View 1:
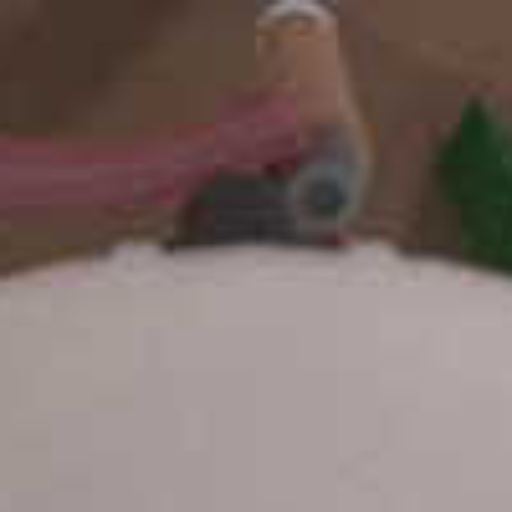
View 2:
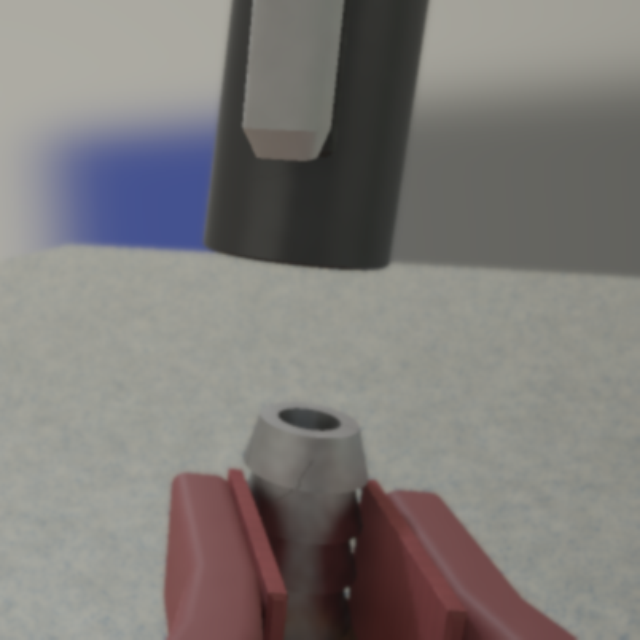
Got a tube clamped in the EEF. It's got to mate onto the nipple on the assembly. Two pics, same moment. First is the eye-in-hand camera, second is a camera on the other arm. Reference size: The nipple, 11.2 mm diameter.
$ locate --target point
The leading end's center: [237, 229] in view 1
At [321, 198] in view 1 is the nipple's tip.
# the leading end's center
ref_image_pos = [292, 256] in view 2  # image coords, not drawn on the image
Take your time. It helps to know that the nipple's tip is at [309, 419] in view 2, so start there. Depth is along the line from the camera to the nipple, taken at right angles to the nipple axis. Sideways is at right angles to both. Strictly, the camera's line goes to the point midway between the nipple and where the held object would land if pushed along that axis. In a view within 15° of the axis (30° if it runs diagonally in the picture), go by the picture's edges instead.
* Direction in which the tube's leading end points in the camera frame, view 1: [-0.10, -0.26, 0.96]
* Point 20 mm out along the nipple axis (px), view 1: [329, 243]
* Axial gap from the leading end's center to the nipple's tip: 17 mm

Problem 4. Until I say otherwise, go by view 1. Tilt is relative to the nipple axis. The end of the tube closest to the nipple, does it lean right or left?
It leans left.

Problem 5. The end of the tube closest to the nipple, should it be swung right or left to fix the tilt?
It should be swung right.

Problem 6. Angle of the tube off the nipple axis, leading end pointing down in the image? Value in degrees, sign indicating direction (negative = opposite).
-1
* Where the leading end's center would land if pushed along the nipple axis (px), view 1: [238, 192]
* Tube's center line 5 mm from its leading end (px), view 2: [301, 193]

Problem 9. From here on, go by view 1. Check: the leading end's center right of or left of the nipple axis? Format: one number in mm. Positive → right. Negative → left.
-10

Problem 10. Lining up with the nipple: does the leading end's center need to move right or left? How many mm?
Right, 10 mm

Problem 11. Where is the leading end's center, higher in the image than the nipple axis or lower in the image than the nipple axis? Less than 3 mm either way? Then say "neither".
neither

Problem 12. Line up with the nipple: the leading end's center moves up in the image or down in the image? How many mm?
Down, 1 mm
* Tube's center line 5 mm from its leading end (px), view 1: [240, 242]
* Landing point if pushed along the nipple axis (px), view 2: [273, 456]
